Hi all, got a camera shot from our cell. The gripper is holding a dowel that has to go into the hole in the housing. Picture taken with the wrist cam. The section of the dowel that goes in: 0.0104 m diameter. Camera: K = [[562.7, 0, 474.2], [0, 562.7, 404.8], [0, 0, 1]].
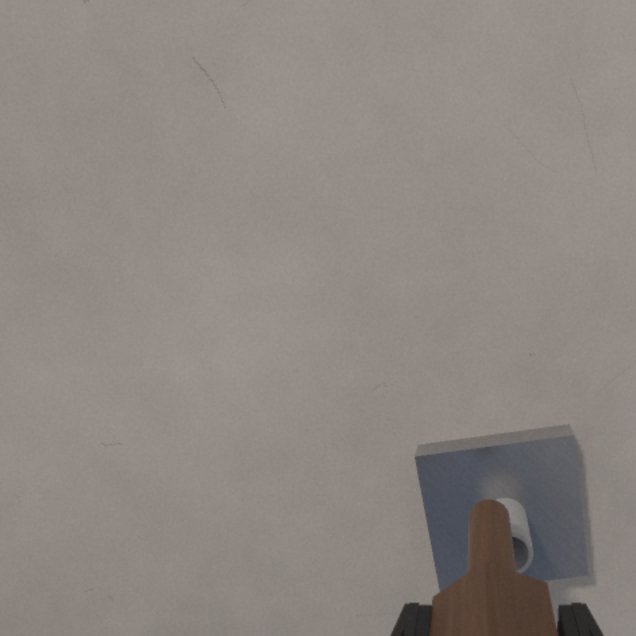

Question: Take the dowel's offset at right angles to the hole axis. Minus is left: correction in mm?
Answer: 4.3 mm

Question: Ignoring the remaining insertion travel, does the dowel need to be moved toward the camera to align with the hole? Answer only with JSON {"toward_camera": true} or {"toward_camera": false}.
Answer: {"toward_camera": false}
